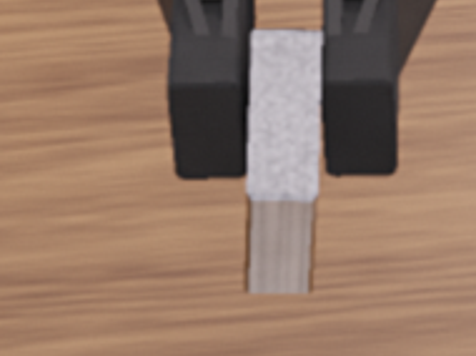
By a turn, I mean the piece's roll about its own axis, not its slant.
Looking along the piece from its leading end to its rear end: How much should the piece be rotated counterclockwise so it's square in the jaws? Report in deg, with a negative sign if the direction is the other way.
+5
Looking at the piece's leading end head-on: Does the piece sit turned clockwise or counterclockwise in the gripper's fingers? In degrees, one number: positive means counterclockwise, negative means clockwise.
-5
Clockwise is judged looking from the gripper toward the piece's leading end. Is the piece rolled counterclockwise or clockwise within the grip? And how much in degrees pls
Counterclockwise, 5°
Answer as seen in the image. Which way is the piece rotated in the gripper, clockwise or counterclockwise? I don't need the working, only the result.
Clockwise
